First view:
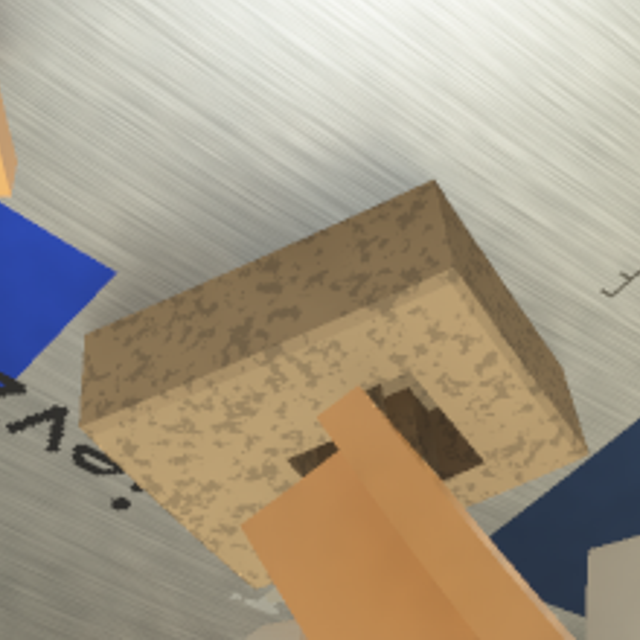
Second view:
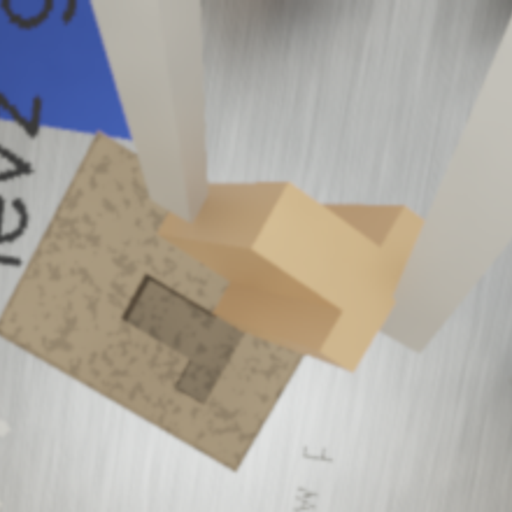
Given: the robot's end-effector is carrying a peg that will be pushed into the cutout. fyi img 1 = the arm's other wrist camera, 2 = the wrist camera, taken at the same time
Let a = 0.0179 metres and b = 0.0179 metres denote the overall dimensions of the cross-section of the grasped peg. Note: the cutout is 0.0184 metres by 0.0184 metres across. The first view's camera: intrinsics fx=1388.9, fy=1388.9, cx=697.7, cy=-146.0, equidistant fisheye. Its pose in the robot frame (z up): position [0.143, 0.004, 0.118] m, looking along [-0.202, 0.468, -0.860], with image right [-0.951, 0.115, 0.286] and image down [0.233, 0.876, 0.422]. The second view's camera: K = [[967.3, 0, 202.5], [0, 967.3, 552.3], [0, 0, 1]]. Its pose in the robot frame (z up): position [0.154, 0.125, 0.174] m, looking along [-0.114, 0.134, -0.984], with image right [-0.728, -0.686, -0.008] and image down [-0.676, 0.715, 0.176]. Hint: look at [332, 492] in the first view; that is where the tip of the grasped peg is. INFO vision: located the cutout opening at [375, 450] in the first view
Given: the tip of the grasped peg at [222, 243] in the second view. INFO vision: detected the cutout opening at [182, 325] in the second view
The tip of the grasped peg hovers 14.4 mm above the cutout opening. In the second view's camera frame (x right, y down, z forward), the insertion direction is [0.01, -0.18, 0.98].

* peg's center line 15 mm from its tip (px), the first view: [399, 588]
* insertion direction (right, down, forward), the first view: [-0.29, -0.42, 0.86]
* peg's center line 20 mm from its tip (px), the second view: [273, 251]
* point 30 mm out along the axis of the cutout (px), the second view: [176, 312]
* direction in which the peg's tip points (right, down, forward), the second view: [-0.30, -0.33, 0.89]
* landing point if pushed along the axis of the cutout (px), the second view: [221, 256]
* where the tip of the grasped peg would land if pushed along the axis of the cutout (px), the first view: [319, 387]
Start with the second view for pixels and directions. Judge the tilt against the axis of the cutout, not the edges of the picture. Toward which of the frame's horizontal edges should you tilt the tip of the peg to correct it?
Toward the bottom edge
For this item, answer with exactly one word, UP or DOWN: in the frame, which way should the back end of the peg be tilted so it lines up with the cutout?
UP
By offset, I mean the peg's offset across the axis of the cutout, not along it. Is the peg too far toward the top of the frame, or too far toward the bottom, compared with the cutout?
Too far toward the top
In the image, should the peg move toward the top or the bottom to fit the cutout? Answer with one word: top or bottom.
bottom
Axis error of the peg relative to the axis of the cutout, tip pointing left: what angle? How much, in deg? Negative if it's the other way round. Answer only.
18.1
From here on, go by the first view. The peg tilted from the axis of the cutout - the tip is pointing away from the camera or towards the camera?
away
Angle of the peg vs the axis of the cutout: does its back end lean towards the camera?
yes
